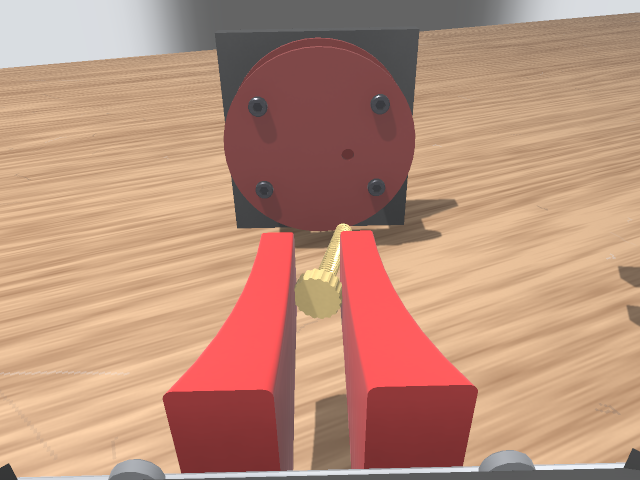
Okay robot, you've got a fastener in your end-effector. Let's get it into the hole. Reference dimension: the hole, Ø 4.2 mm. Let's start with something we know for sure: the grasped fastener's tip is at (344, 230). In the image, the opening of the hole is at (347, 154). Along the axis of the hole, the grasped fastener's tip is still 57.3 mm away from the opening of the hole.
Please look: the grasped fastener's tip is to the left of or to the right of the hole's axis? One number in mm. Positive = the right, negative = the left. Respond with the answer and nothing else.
-4.2

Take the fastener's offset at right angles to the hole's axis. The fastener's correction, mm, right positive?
4.2 mm
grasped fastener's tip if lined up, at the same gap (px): (363, 240)
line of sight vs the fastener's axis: 31 deg

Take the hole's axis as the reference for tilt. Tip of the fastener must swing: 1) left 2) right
1

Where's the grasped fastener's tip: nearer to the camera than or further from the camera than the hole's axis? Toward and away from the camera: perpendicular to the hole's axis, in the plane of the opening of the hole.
nearer

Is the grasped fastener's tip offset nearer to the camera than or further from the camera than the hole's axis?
nearer
